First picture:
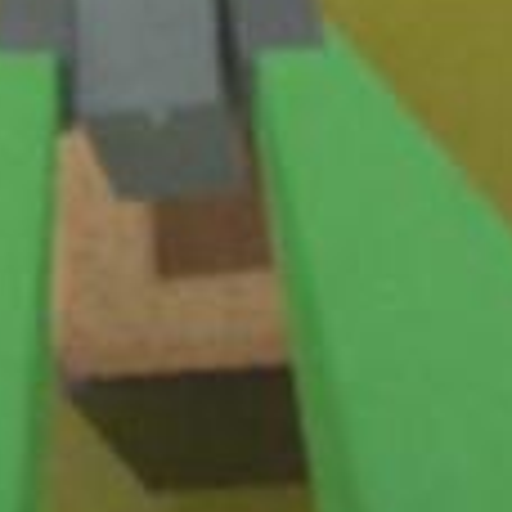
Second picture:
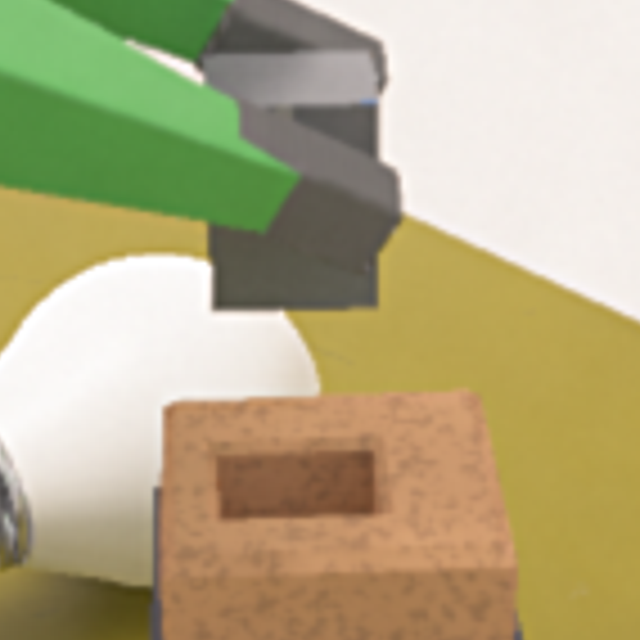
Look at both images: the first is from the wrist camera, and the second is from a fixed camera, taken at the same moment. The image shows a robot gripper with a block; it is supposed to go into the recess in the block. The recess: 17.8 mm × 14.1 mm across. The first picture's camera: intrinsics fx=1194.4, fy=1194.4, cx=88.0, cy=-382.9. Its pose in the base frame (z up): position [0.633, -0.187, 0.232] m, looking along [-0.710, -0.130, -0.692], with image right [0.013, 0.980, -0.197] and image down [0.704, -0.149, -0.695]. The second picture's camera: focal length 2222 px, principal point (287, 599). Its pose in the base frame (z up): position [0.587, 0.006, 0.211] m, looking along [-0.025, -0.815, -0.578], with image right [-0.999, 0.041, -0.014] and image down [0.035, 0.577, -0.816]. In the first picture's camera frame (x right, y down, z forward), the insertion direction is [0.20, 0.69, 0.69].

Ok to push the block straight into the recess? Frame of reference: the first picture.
Yes. It's lined up and straight, so push it straight in.
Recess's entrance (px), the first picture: (206, 192)
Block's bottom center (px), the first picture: (177, 114)
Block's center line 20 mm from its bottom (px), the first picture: (147, 30)
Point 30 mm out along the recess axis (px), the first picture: (169, 88)
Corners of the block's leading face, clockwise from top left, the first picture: (114, 45), (231, 32), (248, 192), (119, 203)
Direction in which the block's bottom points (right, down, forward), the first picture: [0.20, 0.69, 0.69]
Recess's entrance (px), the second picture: (297, 477)
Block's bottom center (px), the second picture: (291, 282)
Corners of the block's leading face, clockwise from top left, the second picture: (209, 255), (369, 250), (378, 309), (210, 315)
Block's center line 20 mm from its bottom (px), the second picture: (289, 100)
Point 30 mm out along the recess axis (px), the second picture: (294, 229)
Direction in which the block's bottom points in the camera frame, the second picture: [0.01, 0.82, 0.58]
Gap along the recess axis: 24 mm
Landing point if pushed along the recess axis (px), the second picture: (294, 477)
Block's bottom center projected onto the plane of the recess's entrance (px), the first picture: (206, 195)
